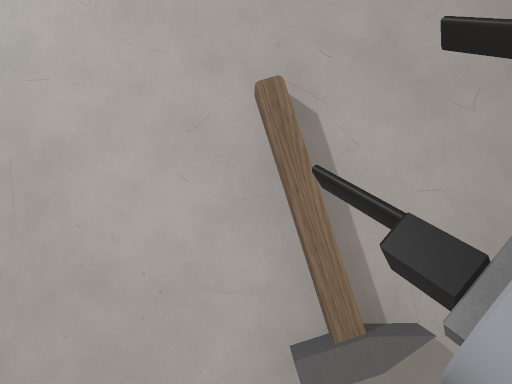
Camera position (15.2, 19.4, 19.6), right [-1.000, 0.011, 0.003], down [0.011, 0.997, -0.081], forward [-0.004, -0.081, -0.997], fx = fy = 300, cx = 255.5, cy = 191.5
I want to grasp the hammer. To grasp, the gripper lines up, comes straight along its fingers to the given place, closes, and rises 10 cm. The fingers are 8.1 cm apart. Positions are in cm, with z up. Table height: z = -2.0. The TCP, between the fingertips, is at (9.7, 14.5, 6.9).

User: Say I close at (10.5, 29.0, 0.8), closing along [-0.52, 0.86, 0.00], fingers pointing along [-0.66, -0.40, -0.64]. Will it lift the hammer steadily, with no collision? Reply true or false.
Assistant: false
